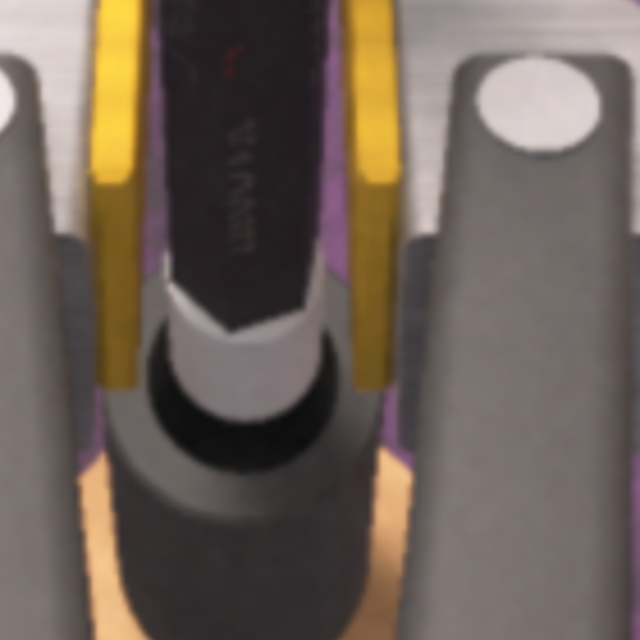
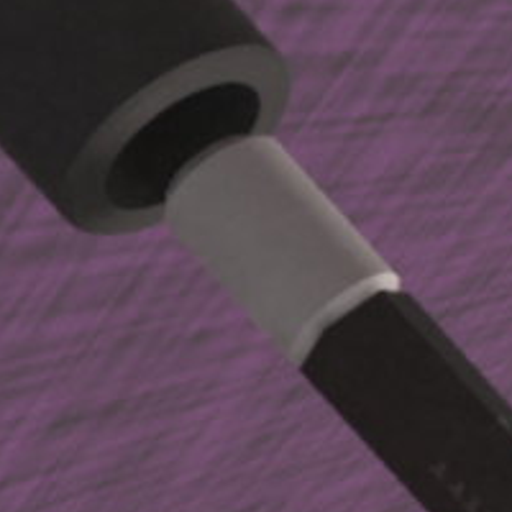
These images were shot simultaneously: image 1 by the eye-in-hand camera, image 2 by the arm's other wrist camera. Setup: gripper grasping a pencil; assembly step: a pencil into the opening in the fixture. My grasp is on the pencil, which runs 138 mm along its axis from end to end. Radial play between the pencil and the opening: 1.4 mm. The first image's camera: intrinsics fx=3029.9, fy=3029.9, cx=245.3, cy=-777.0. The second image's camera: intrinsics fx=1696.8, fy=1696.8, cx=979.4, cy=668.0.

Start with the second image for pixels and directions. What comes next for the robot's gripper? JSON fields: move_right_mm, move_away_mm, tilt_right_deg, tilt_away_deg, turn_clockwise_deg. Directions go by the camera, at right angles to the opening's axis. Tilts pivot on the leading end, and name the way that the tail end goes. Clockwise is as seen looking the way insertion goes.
{"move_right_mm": -0.2, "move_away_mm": -0.7, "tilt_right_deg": 0, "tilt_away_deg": 0, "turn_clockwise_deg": 0}
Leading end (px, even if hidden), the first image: (245, 350)
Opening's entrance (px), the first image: (242, 375)
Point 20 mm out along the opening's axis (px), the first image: (242, 242)
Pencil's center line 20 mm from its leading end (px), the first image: (245, 213)
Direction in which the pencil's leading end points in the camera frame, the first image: [0.00, 0.66, 0.75]
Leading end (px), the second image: (212, 172)
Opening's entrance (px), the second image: (184, 147)
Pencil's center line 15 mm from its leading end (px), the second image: (366, 343)
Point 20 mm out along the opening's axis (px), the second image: (391, 376)
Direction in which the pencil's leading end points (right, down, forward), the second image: [-0.66, -0.75, -0.08]
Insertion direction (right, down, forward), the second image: [-0.66, -0.75, -0.08]
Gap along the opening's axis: 2.1 mm
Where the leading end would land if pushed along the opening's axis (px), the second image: (190, 148)
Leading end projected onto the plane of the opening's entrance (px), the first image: (245, 363)
